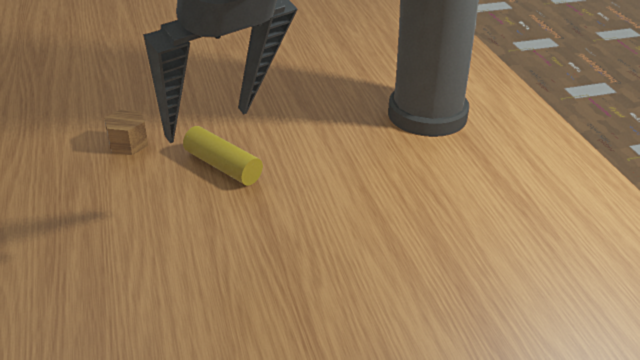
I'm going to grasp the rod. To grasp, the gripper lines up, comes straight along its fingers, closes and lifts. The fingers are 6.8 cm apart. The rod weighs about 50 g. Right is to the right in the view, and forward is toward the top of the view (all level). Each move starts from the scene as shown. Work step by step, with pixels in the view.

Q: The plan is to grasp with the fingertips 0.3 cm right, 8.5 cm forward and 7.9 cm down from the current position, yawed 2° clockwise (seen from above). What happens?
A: Open fingertips: [196, 157] and [255, 134]
Their height above the table: 2.6 cm
Way in: clear.
The fingers overlap it by 0.4 cm from their tips.
They meet a corner or a slope.
That's too steep for friction to hold.
Answer: It slips out of the fingers as they lift.

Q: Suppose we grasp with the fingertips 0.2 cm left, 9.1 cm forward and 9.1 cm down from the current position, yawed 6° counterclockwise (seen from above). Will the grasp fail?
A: Open fingertips: [195, 166] and [248, 139]
Their height above the table: 1.4 cm
Way in: clear.
The fingers overlap it by 1.7 cm from their tips.
Width at the pads: 2.8 cm
Once gripped, the pads press on it head-on.
Weight: about 50 g
Center of mass: [222, 154]
The pads can hold that.
Answer: No

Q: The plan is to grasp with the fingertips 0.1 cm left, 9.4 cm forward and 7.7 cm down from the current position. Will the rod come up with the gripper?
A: Open fingertips: [194, 151] and [251, 128]
Their height above the table: 2.8 cm
Way in: clear.
The fingers overlap it by 0.3 cm from their tips.
They meet a corner or a slope.
That's too steep for friction to hold.
Answer: No
